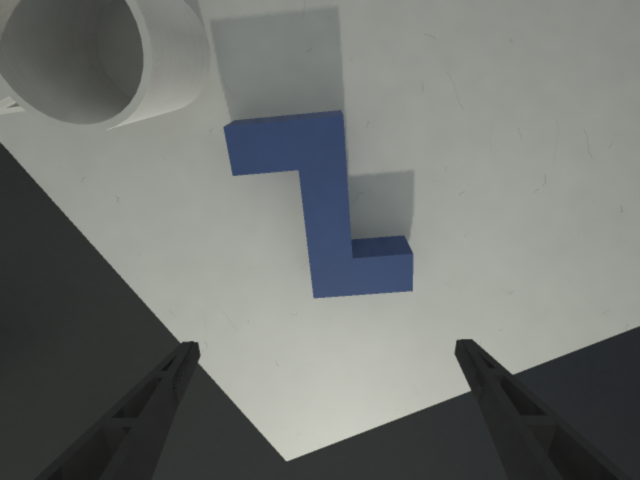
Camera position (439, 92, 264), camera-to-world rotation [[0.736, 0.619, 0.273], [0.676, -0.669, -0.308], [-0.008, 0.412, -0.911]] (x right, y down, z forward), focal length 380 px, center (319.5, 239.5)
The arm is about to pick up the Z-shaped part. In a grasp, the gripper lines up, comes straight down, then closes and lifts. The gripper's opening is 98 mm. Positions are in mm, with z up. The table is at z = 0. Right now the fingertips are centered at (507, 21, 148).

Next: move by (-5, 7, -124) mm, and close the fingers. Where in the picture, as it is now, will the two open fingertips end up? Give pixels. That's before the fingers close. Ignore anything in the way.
(253, 214) and (399, 212)

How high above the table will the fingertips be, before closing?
24 mm

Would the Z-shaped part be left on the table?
No.
